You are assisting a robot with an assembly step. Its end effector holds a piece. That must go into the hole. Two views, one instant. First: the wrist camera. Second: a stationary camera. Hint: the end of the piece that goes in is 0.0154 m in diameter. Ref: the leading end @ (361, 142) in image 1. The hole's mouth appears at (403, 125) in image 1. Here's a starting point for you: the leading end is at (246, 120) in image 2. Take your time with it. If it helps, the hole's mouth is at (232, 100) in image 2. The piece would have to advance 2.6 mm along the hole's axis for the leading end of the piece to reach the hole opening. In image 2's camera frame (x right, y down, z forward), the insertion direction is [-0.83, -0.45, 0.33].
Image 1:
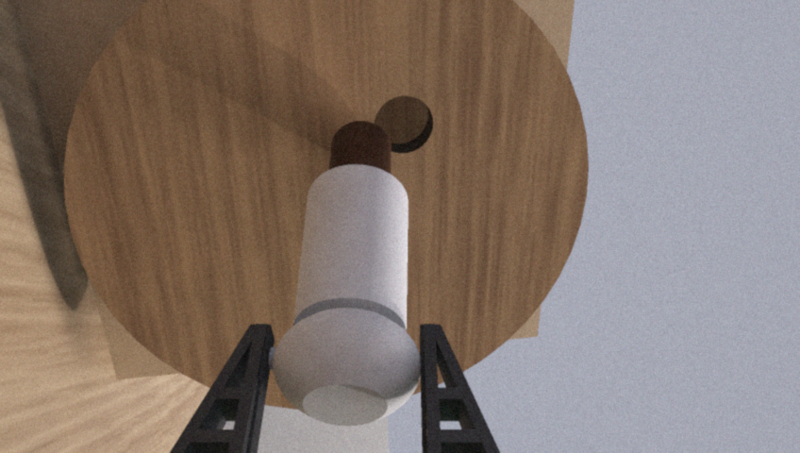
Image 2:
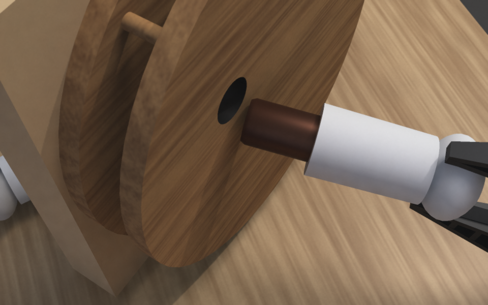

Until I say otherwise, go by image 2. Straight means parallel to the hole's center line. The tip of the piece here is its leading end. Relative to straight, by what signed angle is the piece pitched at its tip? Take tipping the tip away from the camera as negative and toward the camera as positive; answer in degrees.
+17°

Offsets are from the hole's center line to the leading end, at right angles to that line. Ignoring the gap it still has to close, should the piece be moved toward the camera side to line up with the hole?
Yes

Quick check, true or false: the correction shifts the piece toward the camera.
True

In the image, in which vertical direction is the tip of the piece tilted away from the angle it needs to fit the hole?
Down

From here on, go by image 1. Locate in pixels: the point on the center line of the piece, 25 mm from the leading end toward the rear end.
(357, 210)

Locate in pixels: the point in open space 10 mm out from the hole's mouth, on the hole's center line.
(410, 138)

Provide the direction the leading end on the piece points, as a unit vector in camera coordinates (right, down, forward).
[0.00, -0.73, 0.69]

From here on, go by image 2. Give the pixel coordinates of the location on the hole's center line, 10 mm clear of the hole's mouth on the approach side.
(260, 115)

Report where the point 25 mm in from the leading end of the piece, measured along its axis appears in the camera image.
(322, 141)

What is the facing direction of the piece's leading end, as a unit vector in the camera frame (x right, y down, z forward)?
[-0.96, -0.27, 0.04]

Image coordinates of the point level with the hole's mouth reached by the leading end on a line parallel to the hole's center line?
(239, 116)

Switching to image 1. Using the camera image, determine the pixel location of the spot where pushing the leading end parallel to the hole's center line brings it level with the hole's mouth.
(360, 138)

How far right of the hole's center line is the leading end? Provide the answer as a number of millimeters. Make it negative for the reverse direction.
-11.9

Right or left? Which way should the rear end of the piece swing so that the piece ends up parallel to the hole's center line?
right

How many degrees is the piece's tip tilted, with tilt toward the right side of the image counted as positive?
14°
